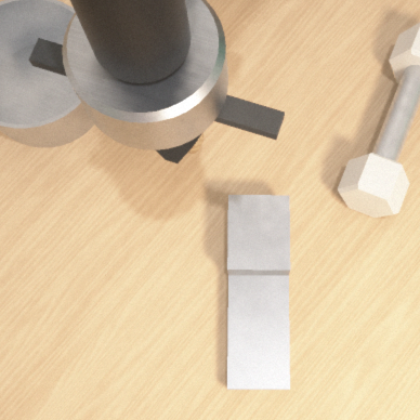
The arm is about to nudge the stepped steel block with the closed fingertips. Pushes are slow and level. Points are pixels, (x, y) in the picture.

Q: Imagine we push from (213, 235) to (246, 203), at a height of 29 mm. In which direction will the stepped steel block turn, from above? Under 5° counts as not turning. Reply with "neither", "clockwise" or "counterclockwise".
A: clockwise
